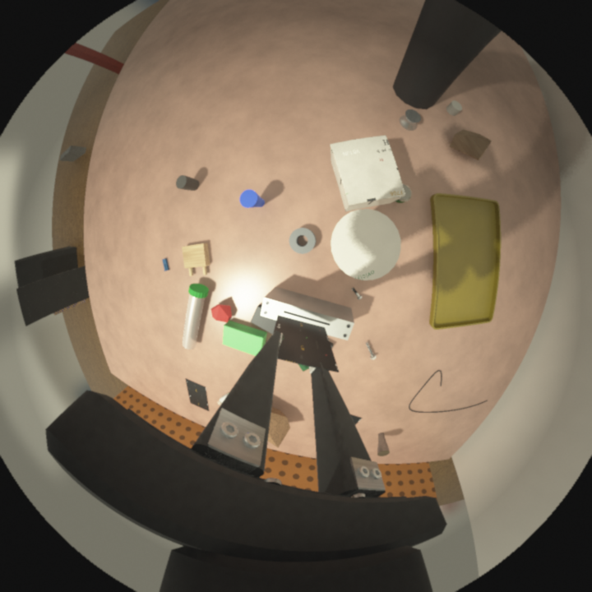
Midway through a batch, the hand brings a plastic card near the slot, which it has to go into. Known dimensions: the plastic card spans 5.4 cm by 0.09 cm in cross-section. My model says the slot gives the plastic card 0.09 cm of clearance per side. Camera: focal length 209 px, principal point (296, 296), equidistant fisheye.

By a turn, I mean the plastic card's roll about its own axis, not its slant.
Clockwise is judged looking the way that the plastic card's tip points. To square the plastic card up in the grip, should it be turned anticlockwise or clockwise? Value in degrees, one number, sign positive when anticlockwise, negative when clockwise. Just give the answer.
-17.4
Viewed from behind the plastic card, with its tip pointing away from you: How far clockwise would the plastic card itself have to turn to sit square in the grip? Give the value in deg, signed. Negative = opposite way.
17.4
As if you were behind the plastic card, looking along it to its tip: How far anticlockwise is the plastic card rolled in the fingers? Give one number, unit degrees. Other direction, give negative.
17.4
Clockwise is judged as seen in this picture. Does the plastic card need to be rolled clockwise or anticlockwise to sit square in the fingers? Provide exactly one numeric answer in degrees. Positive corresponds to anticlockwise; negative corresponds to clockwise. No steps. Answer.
-17.4
